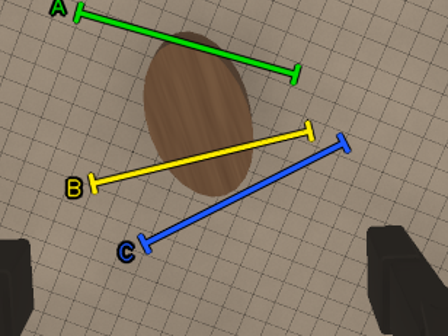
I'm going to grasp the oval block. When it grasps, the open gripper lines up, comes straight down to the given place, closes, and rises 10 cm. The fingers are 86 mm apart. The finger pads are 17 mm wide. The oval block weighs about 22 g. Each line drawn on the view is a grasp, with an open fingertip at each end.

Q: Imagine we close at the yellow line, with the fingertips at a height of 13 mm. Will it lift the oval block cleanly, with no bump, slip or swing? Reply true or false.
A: true
